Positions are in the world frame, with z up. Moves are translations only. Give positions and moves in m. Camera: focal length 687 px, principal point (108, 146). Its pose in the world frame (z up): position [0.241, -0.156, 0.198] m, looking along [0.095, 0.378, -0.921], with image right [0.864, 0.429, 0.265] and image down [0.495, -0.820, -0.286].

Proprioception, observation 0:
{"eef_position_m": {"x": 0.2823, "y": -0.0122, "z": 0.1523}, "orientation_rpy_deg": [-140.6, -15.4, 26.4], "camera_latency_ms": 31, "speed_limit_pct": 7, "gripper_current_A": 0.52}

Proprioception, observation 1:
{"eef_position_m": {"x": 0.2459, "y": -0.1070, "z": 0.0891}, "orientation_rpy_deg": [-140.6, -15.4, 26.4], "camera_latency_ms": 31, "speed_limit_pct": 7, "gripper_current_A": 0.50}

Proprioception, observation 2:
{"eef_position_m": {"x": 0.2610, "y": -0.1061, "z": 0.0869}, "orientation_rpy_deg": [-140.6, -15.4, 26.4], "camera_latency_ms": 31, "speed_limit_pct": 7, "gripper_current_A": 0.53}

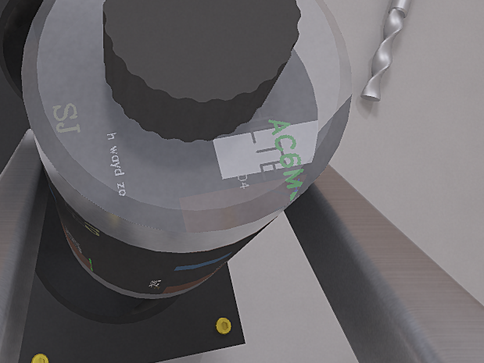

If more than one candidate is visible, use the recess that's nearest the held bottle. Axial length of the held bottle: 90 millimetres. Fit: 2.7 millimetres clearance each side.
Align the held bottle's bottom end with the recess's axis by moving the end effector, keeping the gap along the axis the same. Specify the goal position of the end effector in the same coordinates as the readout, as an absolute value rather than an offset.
{"x": 0.2612, "y": -0.1049, "z": 0.0869}
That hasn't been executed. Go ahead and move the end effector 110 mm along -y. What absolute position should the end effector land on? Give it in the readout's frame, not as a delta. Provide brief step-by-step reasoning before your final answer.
Now at {"x": 0.2610, "y": -0.1061, "z": 0.0869}
Move by {"x": 0.0000, "y": -0.1100, "z": 0.0000}
x: 0.2610 + 0.0000 = 0.2610
y: -0.1061 - 0.1100 = -0.2161
z: 0.0869 + 0.0000 = 0.0869
Final answer: {"x": 0.2610, "y": -0.2161, "z": 0.0869}
